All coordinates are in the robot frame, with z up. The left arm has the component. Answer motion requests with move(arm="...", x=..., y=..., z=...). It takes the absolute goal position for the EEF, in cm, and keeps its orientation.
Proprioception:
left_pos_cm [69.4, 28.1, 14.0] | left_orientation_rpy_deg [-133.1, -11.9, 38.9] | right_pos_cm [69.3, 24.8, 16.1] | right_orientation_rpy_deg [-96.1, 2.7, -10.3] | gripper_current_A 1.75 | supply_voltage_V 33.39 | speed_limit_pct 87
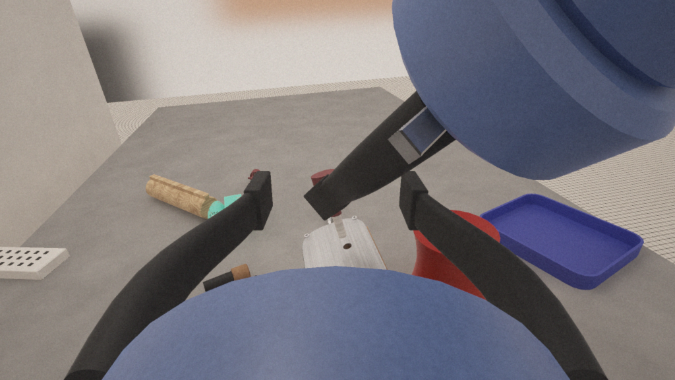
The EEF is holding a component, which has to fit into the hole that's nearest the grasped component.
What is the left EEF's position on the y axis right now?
28.1
